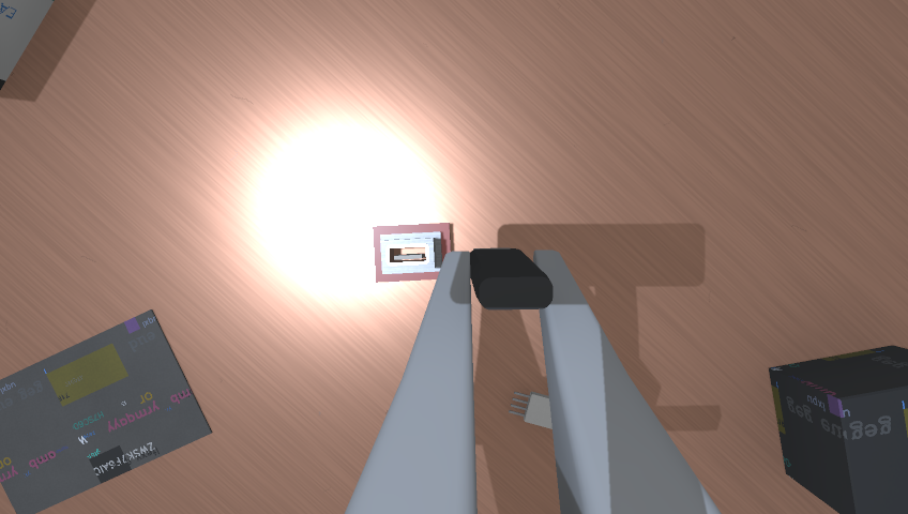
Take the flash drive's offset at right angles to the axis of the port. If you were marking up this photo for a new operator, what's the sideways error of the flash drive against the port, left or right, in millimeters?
Right, 28.2 mm
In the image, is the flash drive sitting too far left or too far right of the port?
Right
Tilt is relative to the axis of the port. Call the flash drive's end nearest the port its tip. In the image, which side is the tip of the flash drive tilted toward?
Left
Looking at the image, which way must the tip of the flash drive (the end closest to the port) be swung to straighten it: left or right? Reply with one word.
right
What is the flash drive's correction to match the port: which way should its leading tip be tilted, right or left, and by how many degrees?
Right, 2 degrees
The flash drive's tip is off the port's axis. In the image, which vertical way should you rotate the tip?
Down
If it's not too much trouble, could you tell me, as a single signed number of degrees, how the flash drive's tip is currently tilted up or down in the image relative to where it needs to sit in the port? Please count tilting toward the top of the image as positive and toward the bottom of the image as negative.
+7°
